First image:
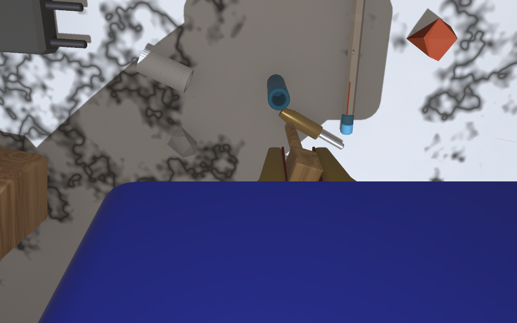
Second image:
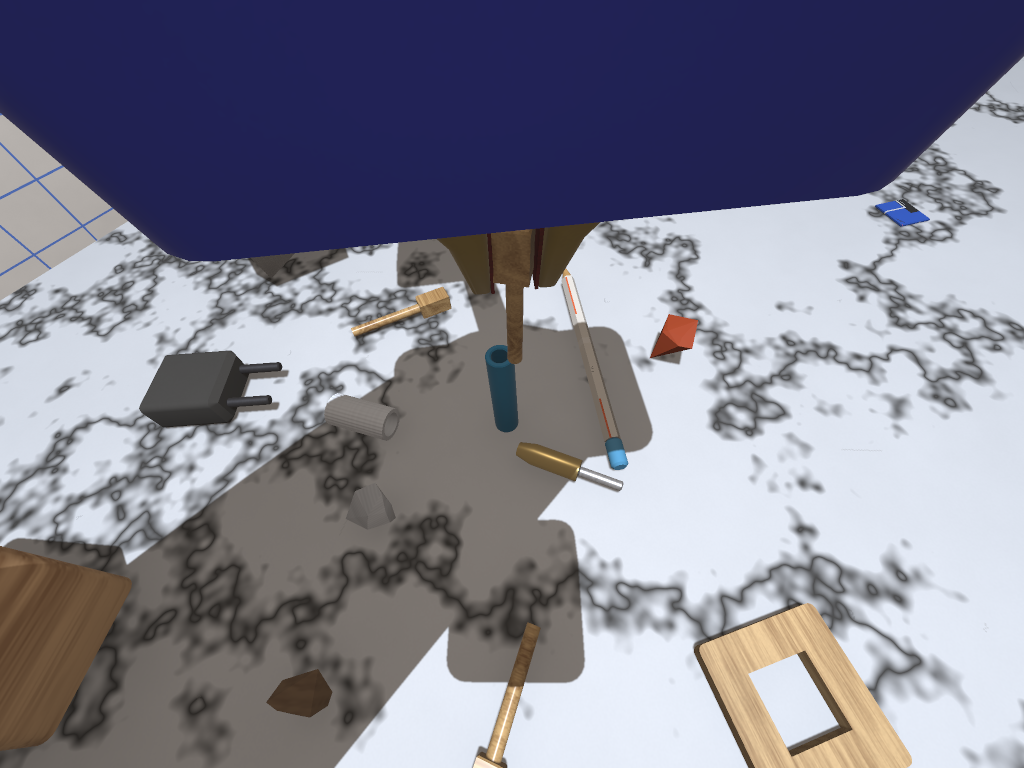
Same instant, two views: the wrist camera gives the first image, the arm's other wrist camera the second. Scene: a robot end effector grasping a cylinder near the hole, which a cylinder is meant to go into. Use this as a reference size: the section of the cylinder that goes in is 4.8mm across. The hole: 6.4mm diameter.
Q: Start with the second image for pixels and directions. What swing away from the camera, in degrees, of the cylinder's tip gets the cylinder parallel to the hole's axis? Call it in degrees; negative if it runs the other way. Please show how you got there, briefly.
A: If it were straight, the cylinder would be seen about 38° from end-on
It's seen about 35° from end-on
Its rear end leans 38 - 35 = 3° towards the camera, so its tip points away from the camera
So: -3

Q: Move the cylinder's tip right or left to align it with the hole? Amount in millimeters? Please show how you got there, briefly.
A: Tip at (515, 358), hole at (499, 355)
Gap along the axis ≈ 10.7 mm
Pushed straight in, it lands at (516, 377)
Its miss has a component of 14.8 px right
Scale that way ≈ 2.84 px/mm
Offset = 14.8 / 2.84 = 5.2 mm
So: Left, 5.2 mm

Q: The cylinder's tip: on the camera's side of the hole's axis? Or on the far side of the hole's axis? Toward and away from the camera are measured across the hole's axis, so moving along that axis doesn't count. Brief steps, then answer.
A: Tip at (515, 358), hole at (499, 355)
Gap along the axis ≈ 10.7 mm
Pushed straight in, it lands at (516, 377)
Its miss has a component of 23.1 px towards the camera
Scale that way ≈ 2.27 px/mm
Offset = 23.1 / 2.27 = 10.2 mm
So: Camera's side

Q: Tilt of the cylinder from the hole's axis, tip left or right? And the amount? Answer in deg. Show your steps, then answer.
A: Tip at (515, 358)
30 mm back along its center line: (514, 292)
If it were straight, that would be at (510, 289)
The difference has a component of 3.5 px right
At about 3.75 px/mm, that's 3.5 / 3.75 = 0.9 mm
Its rear end leans asin(0.9 / 30) = 2° that way, so its tip points left
So: Left, 2°
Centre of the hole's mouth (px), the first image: (278, 99)
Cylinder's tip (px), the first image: (289, 127)
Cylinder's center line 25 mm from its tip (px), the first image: (295, 147)
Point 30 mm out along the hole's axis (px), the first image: (281, 114)
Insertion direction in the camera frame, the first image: [0.01, -0.36, 0.93]
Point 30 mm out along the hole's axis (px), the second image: (492, 293)
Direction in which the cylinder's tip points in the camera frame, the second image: [0.01, 0.53, 0.85]
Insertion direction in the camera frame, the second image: [0.04, 0.57, 0.82]
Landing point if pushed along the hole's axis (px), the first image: (288, 121)
